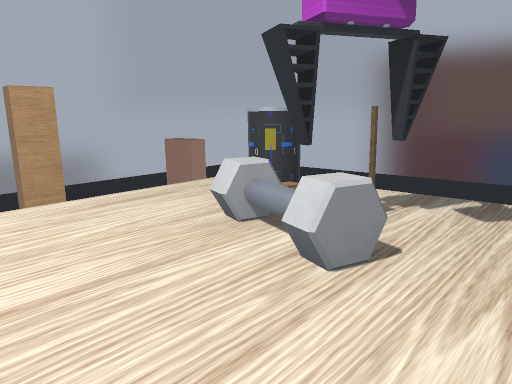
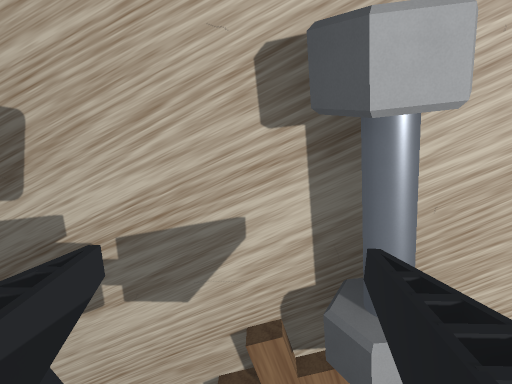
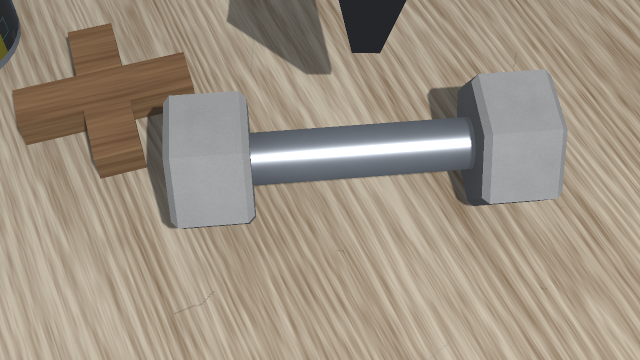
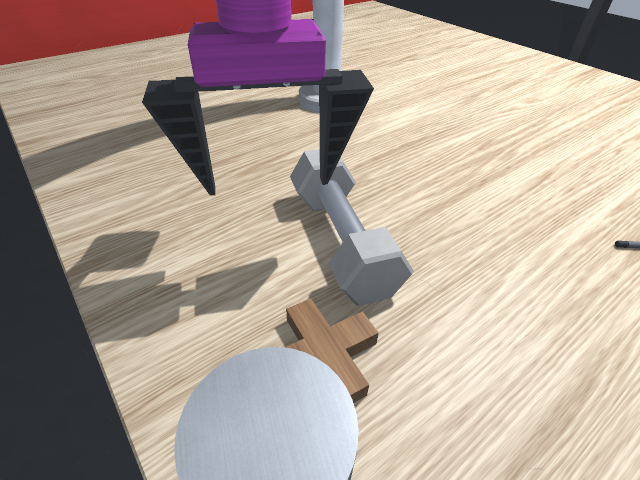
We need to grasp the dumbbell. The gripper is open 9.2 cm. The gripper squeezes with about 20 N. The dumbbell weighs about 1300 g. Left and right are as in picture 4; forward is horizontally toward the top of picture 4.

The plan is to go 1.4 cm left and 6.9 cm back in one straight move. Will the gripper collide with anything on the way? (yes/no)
no
